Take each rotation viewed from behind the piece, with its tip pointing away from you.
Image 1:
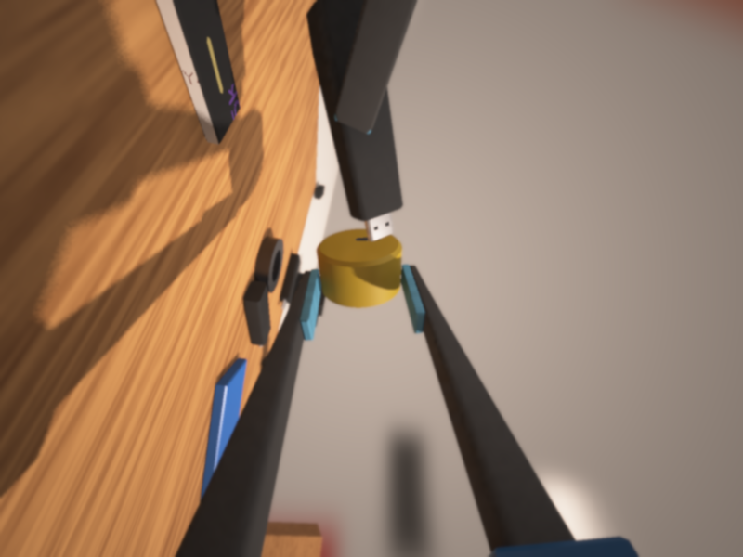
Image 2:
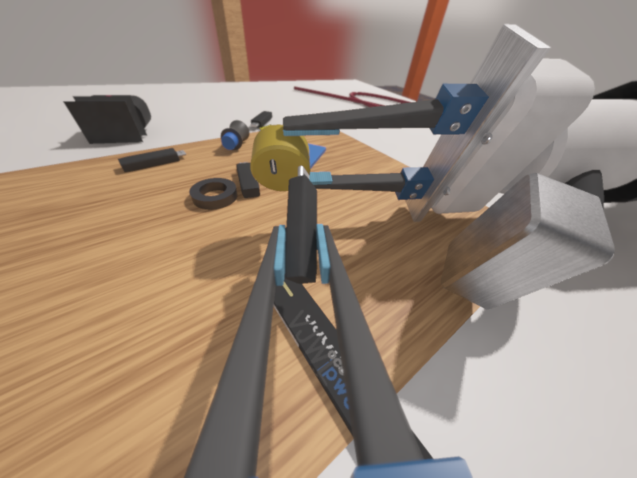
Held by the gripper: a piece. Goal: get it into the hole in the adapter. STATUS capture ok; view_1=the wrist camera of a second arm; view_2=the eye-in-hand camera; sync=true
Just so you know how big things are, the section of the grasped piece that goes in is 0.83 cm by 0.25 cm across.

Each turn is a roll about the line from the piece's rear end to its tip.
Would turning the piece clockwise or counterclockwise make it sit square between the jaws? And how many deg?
26° clockwise
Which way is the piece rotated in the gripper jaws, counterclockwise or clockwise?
counterclockwise
